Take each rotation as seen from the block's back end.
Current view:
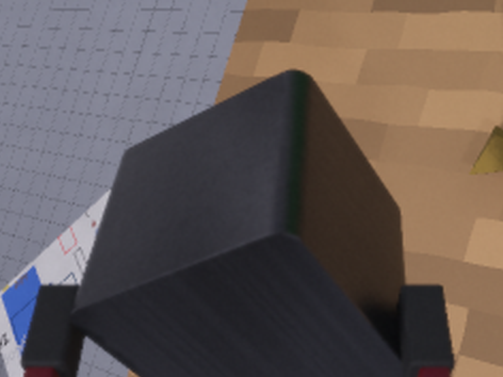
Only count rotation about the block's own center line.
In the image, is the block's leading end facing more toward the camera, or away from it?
Away

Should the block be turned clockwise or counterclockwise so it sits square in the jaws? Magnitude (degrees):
Clockwise, 31 deg

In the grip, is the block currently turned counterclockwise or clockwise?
Counterclockwise
